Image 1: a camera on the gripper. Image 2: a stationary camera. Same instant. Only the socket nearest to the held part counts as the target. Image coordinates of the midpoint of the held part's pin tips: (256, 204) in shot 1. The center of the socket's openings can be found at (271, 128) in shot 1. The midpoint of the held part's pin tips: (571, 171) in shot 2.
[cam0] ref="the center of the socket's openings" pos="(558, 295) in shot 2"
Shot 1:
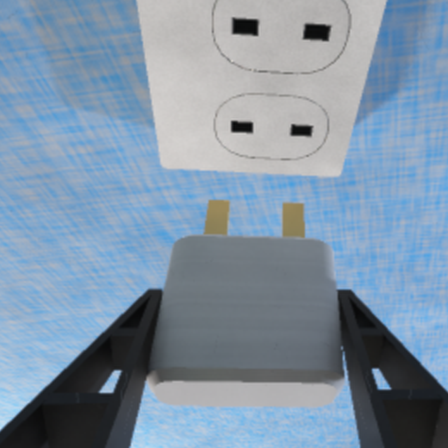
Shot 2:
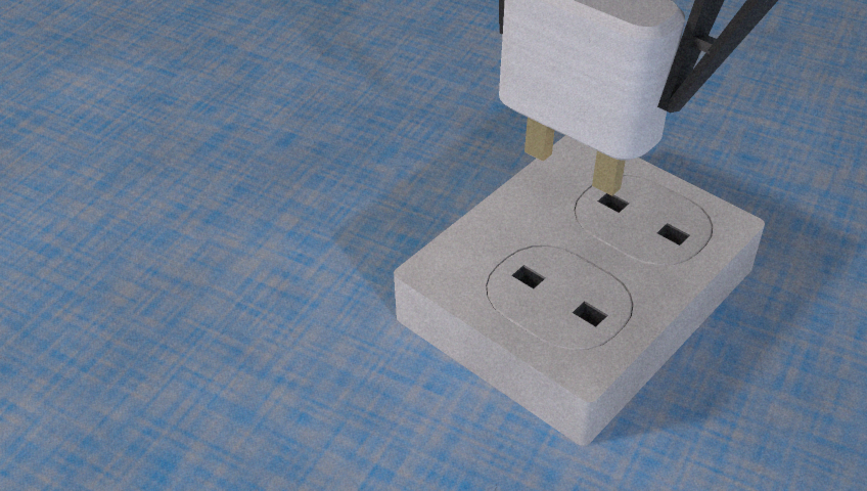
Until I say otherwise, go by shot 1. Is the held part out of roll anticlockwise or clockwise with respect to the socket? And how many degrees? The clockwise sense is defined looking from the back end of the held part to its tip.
1° anticlockwise

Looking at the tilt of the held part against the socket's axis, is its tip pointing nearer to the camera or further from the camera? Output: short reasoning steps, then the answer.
Tip at (256, 204)
50 mm back along its center line: (247, 378)
If it were straight, that would be at (248, 382)
The difference has a component of 3.4 px nearer to the camera
At about 1.48 px/mm, that's 3.4 / 1.48 = 2.3 mm
Its back end leans asin(2.3 / 50) = 3° that way, so its tip points further from the camera
Answer: Further

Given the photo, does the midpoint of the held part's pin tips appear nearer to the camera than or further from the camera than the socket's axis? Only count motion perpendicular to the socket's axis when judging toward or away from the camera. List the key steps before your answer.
Shot 1: tip at (256, 204), socket at (271, 128)
Shot 2: tip at (571, 171), socket at (558, 295)
Let g be the gap along the axis, d the offset away from shot 1's camera, and s the offset to the right in shot 1
s ≈ -4.3 mm
In shot 1 it looks 22.8 mm out along the axis: 0.71 g + 0.71 d + 0.01 s = 22.8
In shot 2 it looks 33.0 mm out along the axis: 0.68 g - 0.63 d - 0.38 s = 33.0
Solving: g = 39.4 mm, d = -7.2 mm
Answer: Nearer

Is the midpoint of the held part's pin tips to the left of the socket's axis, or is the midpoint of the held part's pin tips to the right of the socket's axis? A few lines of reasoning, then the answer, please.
Tip at (256, 204), socket at (271, 128)
Gap along the axis ≈ 39.6 mm
Pushed straight in, it lands at (260, 114)
Its miss has a component of 11.8 px to the left
Scale that way ≈ 2.75 px/mm
Offset = 11.8 / 2.75 = 4.3 mm
Answer: Left
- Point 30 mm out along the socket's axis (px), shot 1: (270, 193)
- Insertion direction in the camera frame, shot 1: [-0.02, -0.72, 0.70]
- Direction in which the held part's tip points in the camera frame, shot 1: [-0.01, -0.69, 0.73]
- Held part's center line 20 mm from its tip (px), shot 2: (579, 109)
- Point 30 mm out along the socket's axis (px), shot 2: (566, 218)
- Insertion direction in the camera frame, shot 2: [0.02, 0.71, 0.70]
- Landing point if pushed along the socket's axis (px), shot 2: (560, 274)
